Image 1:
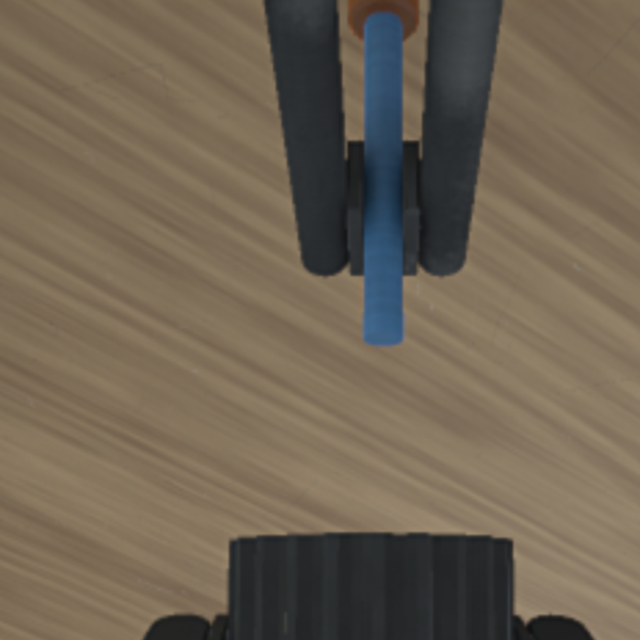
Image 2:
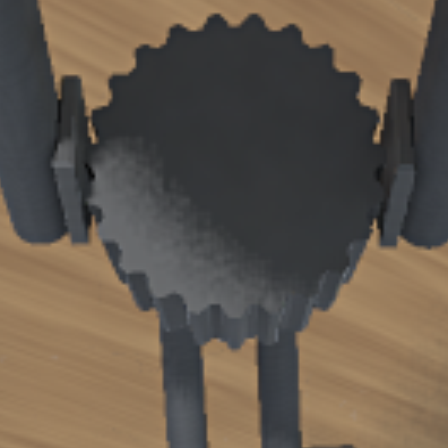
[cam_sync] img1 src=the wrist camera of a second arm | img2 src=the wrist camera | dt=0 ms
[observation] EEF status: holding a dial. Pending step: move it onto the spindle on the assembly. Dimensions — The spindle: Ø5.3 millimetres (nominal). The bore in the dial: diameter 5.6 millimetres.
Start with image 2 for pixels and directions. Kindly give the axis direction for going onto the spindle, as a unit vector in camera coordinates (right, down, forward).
[0.00, -0.04, 1.00]

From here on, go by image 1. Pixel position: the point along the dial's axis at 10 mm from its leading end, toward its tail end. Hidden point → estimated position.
[371, 625]

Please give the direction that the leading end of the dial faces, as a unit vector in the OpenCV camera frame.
[0.00, -0.99, 0.12]

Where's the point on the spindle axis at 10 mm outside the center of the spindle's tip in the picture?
[383, 412]

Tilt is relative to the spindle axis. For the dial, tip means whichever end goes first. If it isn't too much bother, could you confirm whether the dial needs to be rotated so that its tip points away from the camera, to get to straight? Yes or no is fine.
Yes

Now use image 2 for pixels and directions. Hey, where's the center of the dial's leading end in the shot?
[234, 218]

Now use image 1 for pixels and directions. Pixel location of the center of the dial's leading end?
[371, 541]

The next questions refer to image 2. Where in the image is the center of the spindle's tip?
[223, 228]

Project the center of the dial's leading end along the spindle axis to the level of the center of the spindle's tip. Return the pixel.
[234, 259]

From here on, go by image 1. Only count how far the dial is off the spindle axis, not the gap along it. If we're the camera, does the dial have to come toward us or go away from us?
away from us

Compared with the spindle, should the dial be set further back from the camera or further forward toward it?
Further back

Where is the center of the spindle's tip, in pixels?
[383, 339]

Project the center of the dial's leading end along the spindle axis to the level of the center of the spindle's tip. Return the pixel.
[372, 326]

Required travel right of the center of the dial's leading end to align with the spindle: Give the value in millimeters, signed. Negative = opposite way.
1.5

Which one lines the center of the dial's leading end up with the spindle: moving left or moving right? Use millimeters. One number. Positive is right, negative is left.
1.5

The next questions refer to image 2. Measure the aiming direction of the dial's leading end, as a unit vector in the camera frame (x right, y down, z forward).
[0.00, 0.03, 1.00]

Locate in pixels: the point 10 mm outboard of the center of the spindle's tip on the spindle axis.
[222, 213]
